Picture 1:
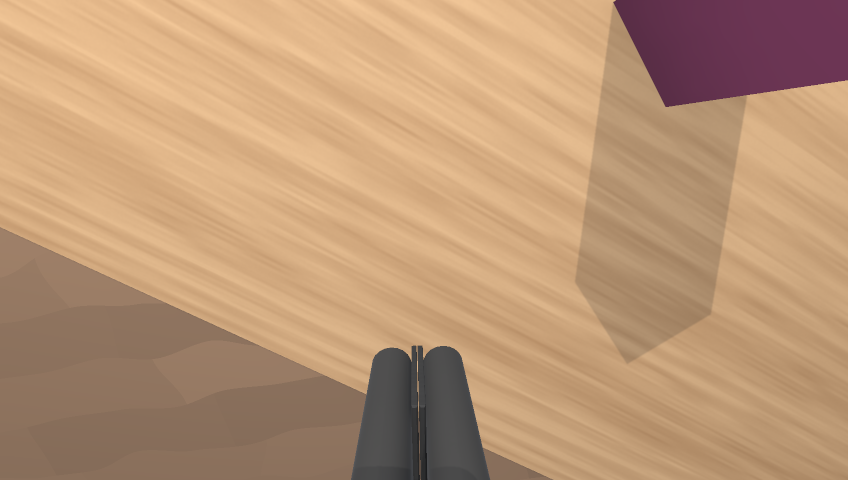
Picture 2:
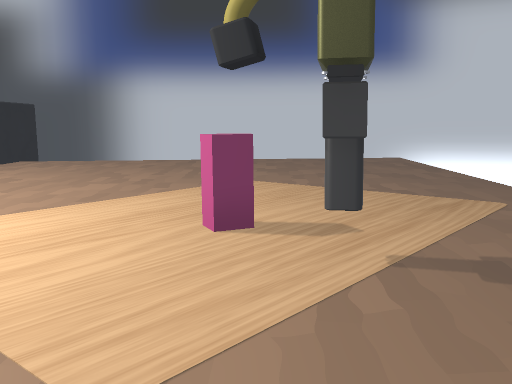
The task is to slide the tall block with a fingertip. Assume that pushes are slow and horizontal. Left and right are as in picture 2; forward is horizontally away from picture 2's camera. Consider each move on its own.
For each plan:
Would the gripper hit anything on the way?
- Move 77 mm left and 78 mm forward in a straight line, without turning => Yes.
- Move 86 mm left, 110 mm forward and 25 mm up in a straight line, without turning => Yes.
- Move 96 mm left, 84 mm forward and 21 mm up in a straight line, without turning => Yes.
